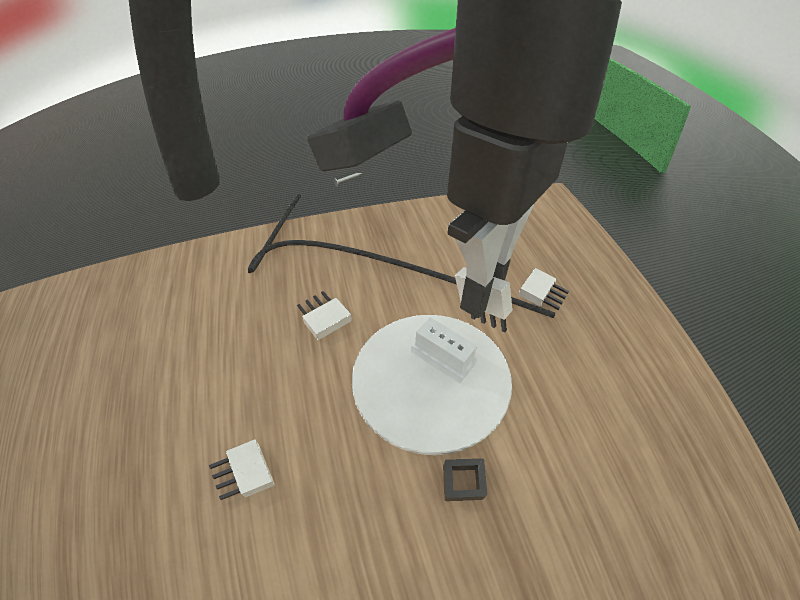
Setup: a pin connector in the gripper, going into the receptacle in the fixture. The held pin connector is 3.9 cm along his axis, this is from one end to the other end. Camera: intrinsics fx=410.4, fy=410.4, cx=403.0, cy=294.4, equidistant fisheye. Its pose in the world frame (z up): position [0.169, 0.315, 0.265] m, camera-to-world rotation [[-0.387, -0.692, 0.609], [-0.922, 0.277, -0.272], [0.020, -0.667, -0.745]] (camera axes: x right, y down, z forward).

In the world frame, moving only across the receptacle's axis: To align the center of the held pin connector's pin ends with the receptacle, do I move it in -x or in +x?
+x
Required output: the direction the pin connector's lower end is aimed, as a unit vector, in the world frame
[-0.22, -0.19, -0.96]
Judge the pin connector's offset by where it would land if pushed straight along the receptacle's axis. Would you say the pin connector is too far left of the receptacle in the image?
No
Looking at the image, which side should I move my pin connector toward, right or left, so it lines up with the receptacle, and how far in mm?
Left, 25.6 mm
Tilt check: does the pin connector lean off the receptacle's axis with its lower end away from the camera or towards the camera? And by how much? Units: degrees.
3° towards
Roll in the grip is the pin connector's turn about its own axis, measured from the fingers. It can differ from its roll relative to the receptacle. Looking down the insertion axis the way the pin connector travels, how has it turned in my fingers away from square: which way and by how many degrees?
Clockwise, 4 degrees
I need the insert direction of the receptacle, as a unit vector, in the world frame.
[0.00, 0.00, -1.00]
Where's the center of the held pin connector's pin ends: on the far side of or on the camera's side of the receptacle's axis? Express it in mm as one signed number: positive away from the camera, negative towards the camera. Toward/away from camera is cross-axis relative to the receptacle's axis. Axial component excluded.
-2.5
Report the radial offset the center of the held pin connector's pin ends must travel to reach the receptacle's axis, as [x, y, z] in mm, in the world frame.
[18.0, 18.4, 0.0]
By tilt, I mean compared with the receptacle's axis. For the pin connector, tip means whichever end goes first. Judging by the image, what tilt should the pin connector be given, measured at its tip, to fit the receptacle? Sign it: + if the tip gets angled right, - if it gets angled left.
-17°
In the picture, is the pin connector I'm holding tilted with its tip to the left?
No
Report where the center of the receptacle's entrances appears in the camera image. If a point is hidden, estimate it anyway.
x=446, y=338
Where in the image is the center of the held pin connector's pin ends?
x=488, y=324
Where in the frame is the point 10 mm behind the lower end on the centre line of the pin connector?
x=487, y=313
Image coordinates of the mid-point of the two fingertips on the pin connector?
x=481, y=298
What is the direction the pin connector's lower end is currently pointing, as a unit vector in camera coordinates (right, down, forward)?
[0.25, 0.74, 0.63]
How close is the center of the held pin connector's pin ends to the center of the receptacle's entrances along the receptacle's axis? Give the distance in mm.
29.1 mm
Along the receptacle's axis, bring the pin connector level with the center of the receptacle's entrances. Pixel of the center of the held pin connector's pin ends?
x=481, y=349
